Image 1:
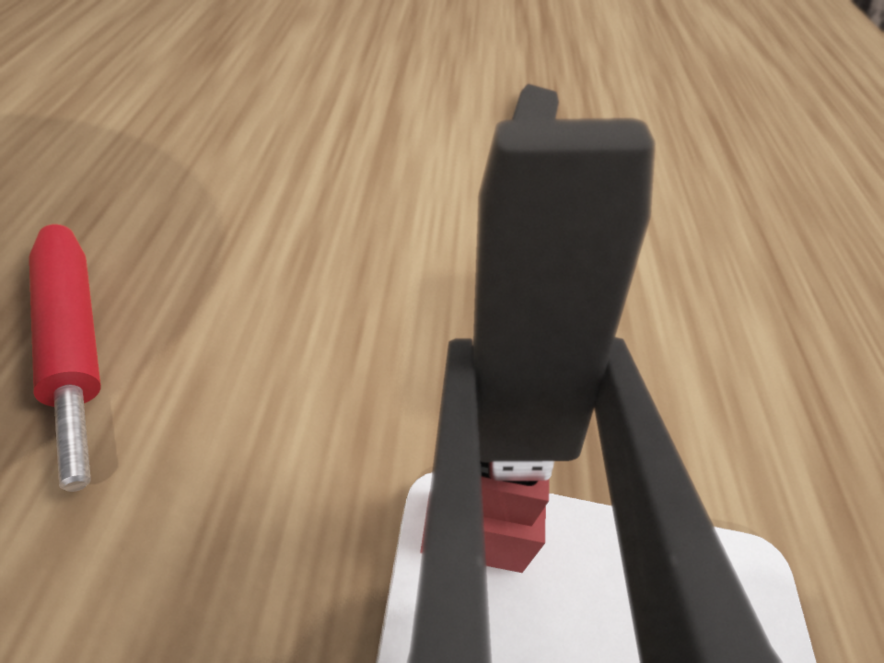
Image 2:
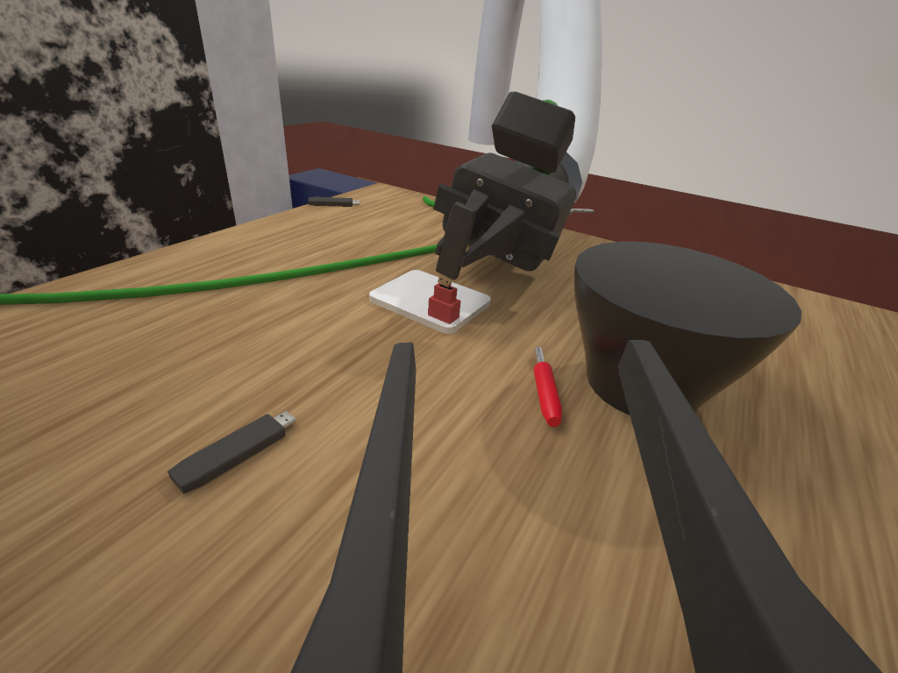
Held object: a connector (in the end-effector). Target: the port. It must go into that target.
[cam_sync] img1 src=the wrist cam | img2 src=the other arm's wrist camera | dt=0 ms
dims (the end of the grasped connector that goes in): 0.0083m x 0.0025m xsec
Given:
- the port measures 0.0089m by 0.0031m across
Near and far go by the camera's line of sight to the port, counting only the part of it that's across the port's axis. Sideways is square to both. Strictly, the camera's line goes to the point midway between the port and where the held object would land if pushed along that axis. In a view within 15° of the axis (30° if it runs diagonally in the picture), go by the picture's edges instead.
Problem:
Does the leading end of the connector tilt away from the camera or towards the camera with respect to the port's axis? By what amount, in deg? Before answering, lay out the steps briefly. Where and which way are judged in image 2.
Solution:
If it were straight, the connector would be seen about 63° from end-on
It's seen about 58° from end-on
Its tail end leans 63 - 58 = 5° towards the camera, so its leading end points away from the camera
=> 5° away
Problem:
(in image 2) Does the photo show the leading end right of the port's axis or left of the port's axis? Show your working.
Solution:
Leading end at [443, 284], port at [445, 286]
Gap along the axis ≈ 0.9 mm
Pushed straight in, it lands at [443, 285]
Its miss has a component of 2.0 px left
Scale that way ≈ 1.75 px/mm
Offset = 2.0 / 1.75 = 1.1 mm
=> left
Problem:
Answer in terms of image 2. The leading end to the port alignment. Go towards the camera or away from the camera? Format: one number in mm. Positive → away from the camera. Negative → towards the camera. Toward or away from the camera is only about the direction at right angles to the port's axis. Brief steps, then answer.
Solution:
Image 2: leading end at [443, 284], port at [445, 286]
Image 1: leading end at [519, 473], port at [506, 471]
Let g be the gap along the axis, d the offset away from image 2's camera, and s the offset to the right in image 2
s ≈ -1.2 mm
In image 2 it looks 1.3 mm out along the axis: 0.89 g + 0.45 d = 1.3
In image 1 it looks 1.7 mm across the axis (right is positive): 0.8 d - 0.6 s = 1.7
Solving: g = 0.8 mm, d = 1.2 mm
=> -1.2
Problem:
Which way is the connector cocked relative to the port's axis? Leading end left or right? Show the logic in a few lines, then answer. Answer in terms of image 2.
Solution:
Leading end at [443, 284]
30 mm back along its center line: [456, 238]
If it were straight, that would be at [447, 234]
The difference has a component of 9.0 px right
At about 1.87 px/mm, that's 9.0 / 1.87 = 4.8 mm
Its tail end leans asin(4.8 / 30) = 9° that way, so its leading end points left
=> left
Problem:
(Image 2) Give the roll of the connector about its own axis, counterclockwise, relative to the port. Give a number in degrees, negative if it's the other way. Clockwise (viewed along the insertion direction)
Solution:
7
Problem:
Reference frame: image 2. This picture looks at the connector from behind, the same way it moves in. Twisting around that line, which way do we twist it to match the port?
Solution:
Clockwise.
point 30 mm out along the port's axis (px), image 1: [585, 319]
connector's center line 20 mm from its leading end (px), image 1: [534, 377]
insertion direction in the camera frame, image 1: [-0.17, 0.65, 0.74]
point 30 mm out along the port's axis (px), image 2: [449, 236]
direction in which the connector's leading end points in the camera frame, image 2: [-0.23, 0.76, 0.61]
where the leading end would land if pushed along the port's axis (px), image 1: [517, 476]
